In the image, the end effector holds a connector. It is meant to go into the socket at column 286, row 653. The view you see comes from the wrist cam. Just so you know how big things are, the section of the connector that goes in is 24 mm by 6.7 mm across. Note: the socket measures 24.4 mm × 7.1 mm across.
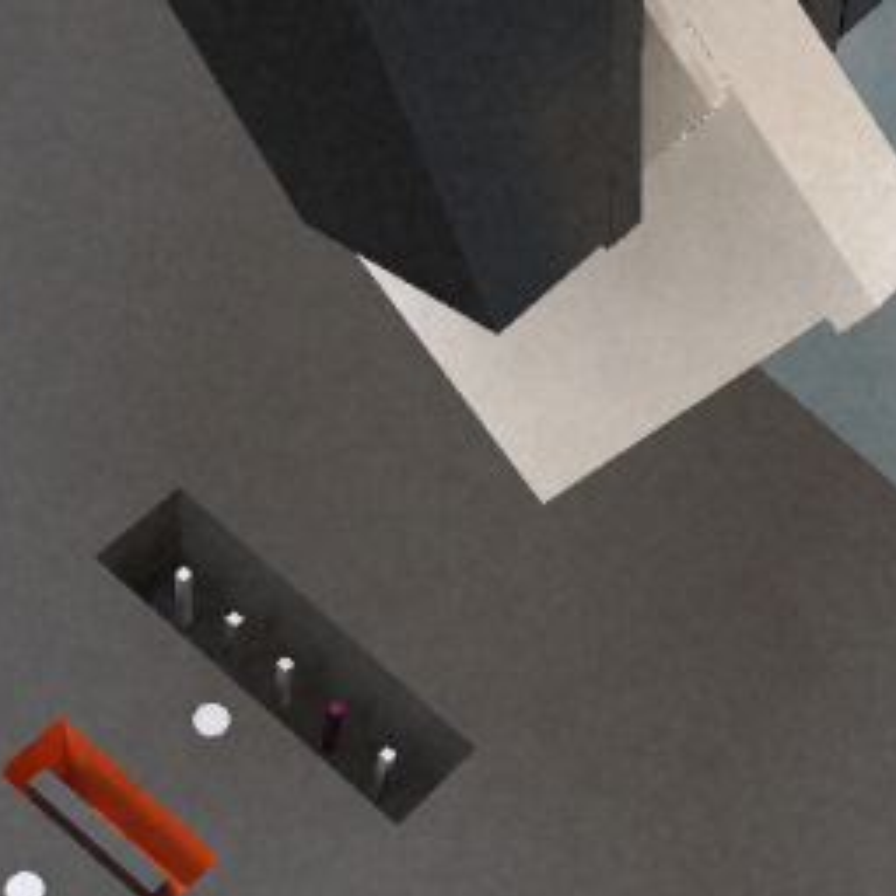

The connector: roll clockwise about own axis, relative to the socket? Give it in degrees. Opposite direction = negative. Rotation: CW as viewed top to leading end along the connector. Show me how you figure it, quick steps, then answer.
Across its leading end, its midline runs from (243, 20) to (576, 473)
Matched to the socket, that would run from (243, 20) to (576, 473)
So it's rolled about 0°
Final answer: 0
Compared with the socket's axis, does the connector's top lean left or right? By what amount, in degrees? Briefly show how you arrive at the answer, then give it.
Leading end at (416, 255)
10 mm back along its center line: (551, 133)
If it were straight, that would be at (446, 97)
The difference has a component of 110.4 px right
At about 25.01 px/mm, that's 110.4 / 25.01 = 4.4 mm
Its top leans asin(4.4 / 10) = 26° that way, so its leading end points left
Final answer: 26 degrees right
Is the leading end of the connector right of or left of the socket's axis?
Right
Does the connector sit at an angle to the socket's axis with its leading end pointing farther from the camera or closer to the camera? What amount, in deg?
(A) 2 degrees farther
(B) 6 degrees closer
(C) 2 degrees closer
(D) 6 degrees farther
C
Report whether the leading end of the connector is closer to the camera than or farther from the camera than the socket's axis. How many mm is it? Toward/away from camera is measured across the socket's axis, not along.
5.9 mm farther
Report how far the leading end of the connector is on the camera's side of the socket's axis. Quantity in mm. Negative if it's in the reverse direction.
-5.9
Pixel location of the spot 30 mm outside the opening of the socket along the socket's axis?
(322, 368)
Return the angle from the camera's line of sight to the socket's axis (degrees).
25
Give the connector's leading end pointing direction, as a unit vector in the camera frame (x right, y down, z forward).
[-0.64, 0.26, 0.72]
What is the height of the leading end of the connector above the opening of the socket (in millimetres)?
31.5
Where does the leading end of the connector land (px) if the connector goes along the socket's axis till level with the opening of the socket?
(354, 578)
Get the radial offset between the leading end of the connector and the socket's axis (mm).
6.7
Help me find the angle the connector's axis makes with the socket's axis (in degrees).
26
